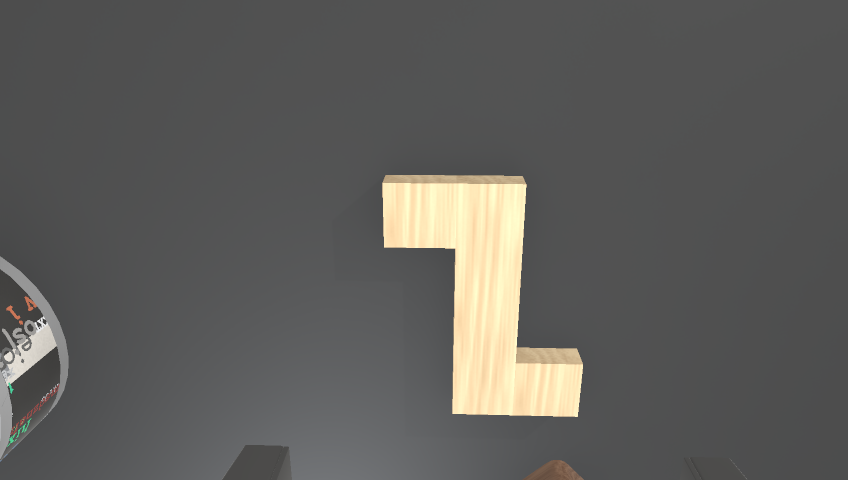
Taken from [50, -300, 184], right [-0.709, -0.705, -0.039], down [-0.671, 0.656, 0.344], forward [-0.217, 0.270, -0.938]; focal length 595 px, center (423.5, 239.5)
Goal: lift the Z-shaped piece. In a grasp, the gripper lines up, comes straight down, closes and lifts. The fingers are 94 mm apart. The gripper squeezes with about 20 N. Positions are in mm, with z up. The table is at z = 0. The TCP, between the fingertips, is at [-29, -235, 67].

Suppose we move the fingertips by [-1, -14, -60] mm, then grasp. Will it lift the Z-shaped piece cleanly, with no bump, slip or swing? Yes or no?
Yes
